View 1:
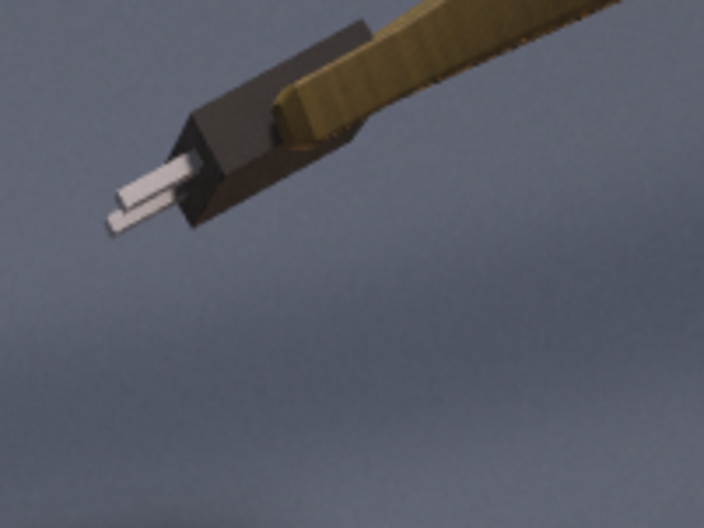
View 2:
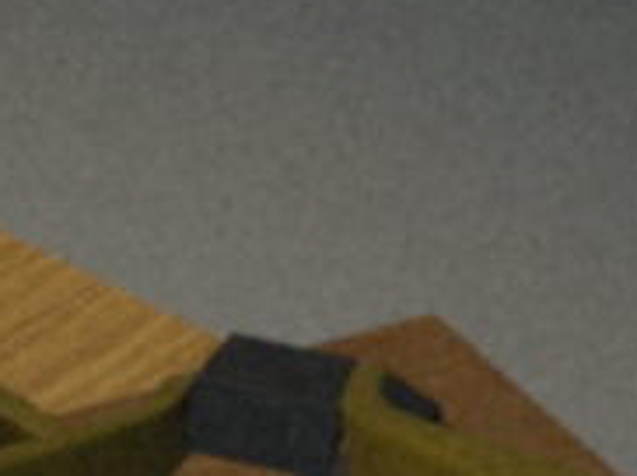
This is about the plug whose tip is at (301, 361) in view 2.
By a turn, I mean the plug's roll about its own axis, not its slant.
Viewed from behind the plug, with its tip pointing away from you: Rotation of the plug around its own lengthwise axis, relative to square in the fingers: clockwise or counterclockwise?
clockwise
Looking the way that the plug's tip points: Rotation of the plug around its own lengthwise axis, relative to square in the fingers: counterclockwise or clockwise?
clockwise
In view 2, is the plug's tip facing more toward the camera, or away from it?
away
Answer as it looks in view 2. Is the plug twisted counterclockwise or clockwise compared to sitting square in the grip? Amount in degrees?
16 degrees clockwise
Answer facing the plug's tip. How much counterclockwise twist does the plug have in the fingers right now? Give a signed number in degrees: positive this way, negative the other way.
16
